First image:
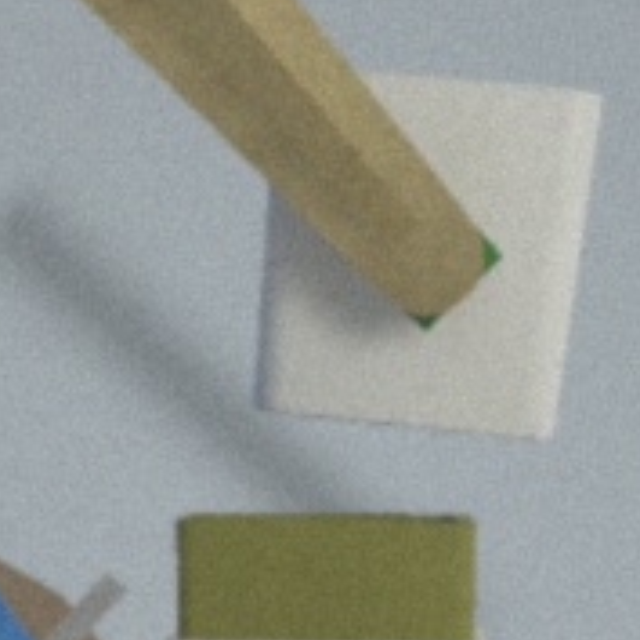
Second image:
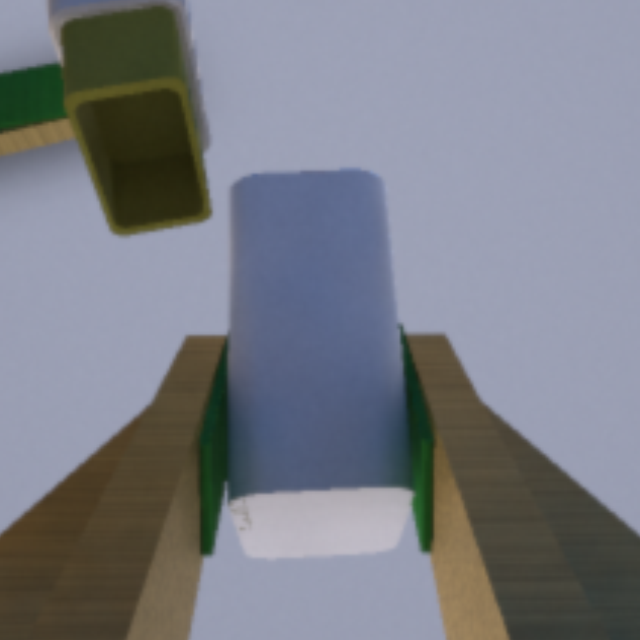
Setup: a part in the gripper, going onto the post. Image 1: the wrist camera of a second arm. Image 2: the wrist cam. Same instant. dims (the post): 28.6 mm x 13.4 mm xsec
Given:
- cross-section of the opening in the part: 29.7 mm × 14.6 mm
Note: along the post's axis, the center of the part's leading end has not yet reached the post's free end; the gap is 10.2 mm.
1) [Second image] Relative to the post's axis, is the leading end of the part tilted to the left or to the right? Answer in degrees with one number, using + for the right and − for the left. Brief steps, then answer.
Leading end at (308, 239)
30 mm back along its center line: (319, 491)
If it were straight, that would be at (361, 477)
The difference has a component of 41.3 px to the left
At about 9.49 px/mm, that's 41.3 / 9.49 = 4.4 mm
Its tail end leans asin(4.4 / 30) = 8° that way, so its leading end points to the right
=> 8

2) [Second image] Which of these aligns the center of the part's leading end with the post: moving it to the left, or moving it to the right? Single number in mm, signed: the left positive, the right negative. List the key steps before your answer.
Leading end at (308, 239), post at (144, 164)
Gap along the axis ≈ 10.2 mm
Pushed straight on, it lands at (293, 173)
Its miss has a component of 145.1 px to the right
Scale that way ≈ 8.05 px/mm
Offset = 145.1 / 8.05 = 18.0 mm
=> 18.0

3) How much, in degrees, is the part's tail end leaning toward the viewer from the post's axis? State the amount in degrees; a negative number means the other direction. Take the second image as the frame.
-6

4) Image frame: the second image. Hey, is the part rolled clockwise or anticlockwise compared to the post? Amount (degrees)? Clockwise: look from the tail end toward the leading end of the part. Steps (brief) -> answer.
Across its leading end, its midline runs from (236, 242) to (379, 236)
Matched to the post, that would run from (236, 243) to (379, 235)
So it's rolled about 1° clockwise
=> clockwise, 1°

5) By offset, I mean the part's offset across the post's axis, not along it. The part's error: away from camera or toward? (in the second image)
Away from the camera.

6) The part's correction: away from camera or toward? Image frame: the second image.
Toward the camera.
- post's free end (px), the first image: (328, 517)
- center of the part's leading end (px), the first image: (402, 416)
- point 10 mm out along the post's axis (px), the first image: (328, 413)
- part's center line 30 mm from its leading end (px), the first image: (433, 128)
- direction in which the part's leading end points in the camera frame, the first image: [-0.09, 0.95, 0.29]
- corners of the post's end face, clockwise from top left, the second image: (59, 94), (183, 74), (213, 220), (112, 238)
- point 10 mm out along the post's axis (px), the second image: (152, 232)
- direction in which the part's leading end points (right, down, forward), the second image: [-0.05, -0.85, 0.52]
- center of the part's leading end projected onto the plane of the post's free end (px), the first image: (401, 507)

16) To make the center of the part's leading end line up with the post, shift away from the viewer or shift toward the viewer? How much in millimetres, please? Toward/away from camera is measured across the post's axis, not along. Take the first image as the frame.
toward, 17.7 mm
